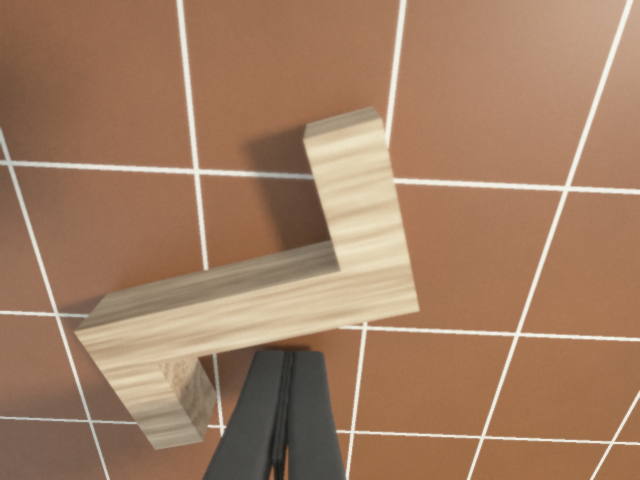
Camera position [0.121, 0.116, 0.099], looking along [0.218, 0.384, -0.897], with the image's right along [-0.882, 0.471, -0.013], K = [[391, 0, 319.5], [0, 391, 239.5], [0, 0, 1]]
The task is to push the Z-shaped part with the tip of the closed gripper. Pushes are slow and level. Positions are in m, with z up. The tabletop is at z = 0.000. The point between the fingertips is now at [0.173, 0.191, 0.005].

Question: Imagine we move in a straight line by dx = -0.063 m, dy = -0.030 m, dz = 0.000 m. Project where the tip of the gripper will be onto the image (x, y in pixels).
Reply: [443, 201]

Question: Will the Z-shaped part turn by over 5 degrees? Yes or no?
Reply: Yes

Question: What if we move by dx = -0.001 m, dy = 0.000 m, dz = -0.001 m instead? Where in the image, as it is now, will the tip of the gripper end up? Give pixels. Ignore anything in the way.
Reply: [294, 362]
